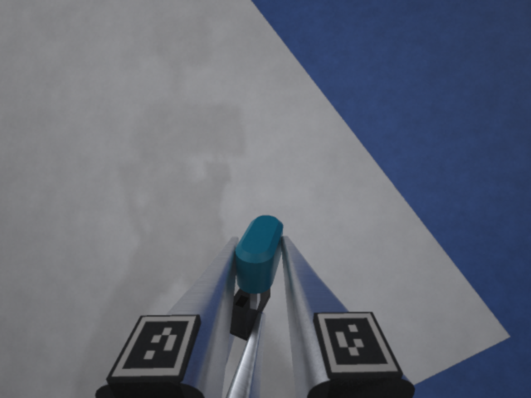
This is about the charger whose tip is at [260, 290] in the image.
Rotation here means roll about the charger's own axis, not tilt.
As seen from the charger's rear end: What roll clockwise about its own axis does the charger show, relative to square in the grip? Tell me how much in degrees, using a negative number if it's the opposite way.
15.0

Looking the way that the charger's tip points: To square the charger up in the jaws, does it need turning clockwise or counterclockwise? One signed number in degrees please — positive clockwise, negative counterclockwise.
-15.0

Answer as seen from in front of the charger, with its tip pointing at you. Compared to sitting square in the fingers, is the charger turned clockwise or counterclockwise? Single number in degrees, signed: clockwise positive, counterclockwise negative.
-15.0

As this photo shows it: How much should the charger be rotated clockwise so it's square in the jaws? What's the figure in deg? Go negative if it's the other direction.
-15.0
